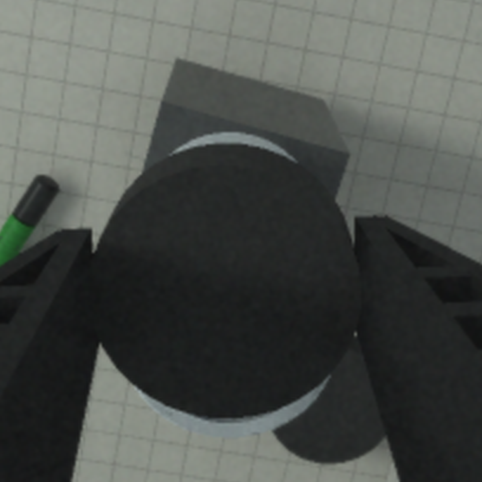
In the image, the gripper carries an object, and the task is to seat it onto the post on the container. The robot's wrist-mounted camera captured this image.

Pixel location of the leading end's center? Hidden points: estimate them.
(227, 264)

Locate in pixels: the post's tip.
(229, 343)

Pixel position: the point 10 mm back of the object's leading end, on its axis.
(225, 289)

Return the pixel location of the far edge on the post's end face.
(229, 436)

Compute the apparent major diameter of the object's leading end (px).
251

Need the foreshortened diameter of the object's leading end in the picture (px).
233

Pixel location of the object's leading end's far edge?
(227, 377)

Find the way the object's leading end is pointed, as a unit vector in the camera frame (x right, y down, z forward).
[0.02, -0.28, 0.96]

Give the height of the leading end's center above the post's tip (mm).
3

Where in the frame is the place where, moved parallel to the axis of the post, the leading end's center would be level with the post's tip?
(227, 256)

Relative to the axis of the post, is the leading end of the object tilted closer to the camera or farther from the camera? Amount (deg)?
0.2 degrees closer

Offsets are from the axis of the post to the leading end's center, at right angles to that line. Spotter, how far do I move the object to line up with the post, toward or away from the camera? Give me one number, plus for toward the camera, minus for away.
-15 mm

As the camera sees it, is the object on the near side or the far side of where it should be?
the near side

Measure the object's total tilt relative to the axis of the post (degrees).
2.0
